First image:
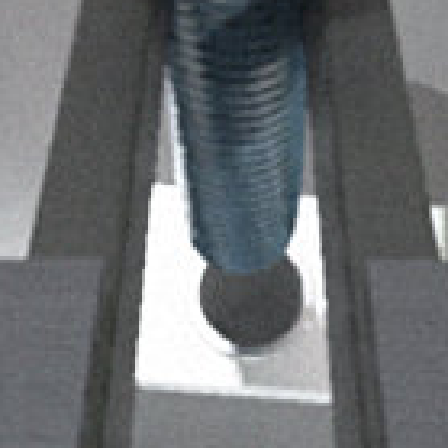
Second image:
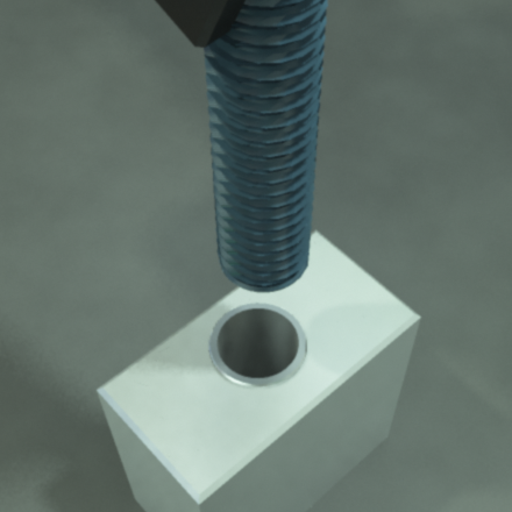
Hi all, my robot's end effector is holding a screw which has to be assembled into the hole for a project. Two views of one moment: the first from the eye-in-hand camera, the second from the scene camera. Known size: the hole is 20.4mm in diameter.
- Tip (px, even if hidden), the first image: (240, 219)
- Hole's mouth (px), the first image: (250, 292)
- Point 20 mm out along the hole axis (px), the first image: (251, 249)
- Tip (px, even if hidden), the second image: (263, 257)
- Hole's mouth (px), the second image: (258, 342)
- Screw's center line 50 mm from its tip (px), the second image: (263, 76)
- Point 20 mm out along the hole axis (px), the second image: (257, 296)
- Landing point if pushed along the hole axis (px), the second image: (263, 337)
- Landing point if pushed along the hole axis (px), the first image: (239, 291)
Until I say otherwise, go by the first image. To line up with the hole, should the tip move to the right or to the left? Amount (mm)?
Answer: Right, 2.0 mm
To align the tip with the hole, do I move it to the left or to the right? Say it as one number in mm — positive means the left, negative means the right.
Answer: -2.0
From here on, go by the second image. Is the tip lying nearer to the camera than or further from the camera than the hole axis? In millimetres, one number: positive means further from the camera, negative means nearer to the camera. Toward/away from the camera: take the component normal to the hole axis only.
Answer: 1.4
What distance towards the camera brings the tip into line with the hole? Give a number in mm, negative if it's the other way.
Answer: 1.4
